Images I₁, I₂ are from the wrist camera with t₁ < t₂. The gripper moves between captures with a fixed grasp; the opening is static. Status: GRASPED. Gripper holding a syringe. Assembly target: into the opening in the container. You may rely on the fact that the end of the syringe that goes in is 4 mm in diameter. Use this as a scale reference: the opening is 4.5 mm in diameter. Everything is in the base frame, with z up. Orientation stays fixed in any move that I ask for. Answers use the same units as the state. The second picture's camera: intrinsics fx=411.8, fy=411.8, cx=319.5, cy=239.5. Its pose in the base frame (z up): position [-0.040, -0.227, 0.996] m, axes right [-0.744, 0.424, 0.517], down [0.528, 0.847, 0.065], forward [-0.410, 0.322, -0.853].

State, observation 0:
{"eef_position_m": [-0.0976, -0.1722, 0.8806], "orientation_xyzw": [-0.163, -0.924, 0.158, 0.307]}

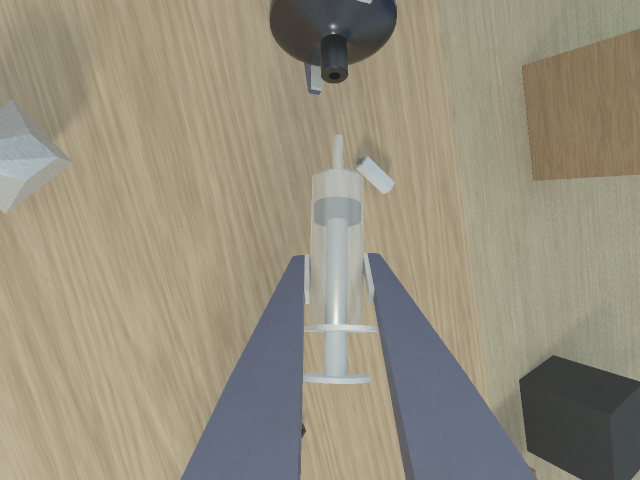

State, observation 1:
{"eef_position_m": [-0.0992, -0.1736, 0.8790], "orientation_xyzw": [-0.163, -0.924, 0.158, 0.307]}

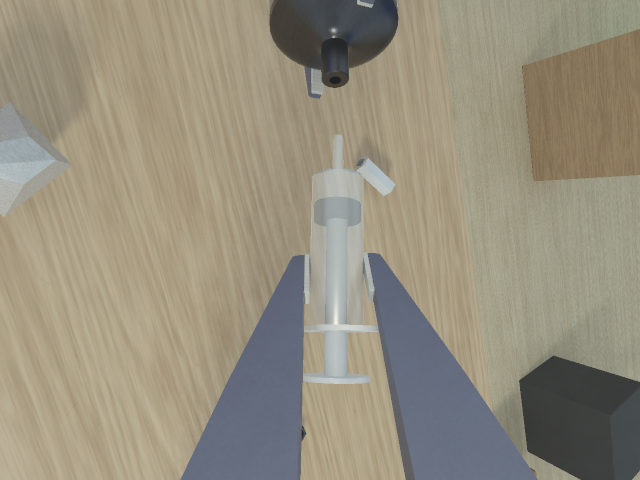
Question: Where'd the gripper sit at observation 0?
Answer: [-0.0976, -0.1722, 0.8806]
